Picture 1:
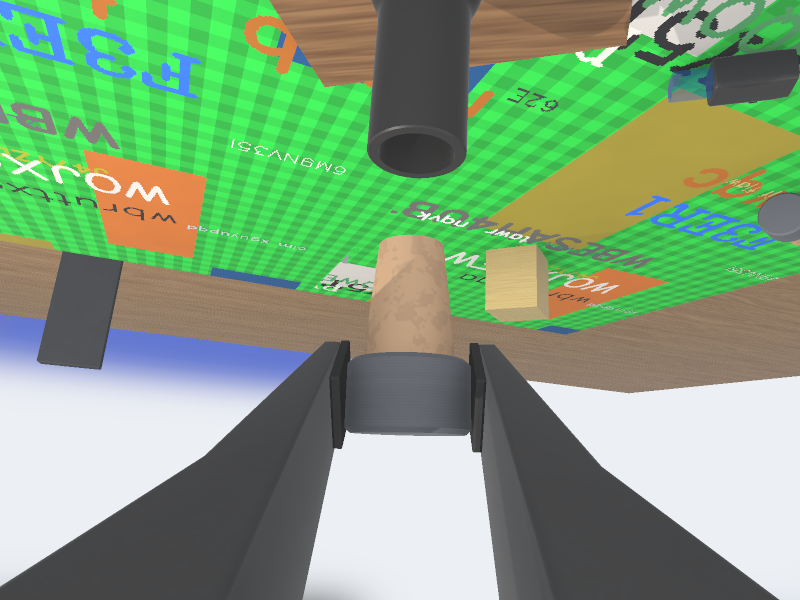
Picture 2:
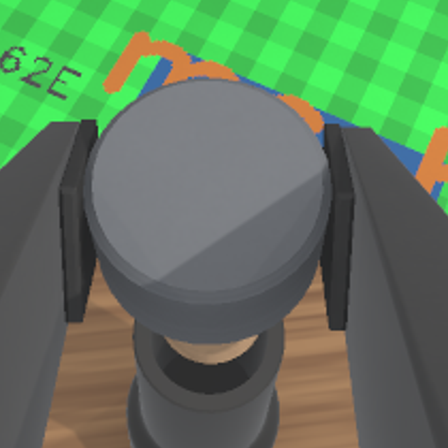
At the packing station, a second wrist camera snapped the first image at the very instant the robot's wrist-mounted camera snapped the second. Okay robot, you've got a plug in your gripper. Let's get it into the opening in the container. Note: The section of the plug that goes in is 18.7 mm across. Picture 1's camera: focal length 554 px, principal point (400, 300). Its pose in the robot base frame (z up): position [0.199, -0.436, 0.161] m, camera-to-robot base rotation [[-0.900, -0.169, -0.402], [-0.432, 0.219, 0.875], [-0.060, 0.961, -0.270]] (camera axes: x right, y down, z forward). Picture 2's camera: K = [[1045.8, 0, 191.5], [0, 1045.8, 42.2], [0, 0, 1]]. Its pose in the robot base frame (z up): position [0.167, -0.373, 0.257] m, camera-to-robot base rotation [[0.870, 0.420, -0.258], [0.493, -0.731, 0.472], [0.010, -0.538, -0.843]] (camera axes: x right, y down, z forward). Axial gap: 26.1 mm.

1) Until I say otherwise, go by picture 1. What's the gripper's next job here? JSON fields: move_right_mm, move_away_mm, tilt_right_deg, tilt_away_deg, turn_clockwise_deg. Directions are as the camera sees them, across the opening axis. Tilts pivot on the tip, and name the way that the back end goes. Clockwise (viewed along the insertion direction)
{"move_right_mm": -0.1, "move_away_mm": 4.8, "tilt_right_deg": -2, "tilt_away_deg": -1, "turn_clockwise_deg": 0}
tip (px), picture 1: (411, 246)
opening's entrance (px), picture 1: (416, 154)
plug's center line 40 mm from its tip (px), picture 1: (407, 428)
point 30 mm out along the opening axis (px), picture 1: (409, 269)
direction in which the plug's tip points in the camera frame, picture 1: [0.03, -0.96, 0.26]
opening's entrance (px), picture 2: (209, 333)
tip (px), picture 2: (210, 310)
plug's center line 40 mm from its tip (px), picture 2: (207, 184)
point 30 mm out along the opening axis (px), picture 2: (214, 267)
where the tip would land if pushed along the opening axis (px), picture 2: (206, 363)
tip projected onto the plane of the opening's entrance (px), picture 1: (417, 144)
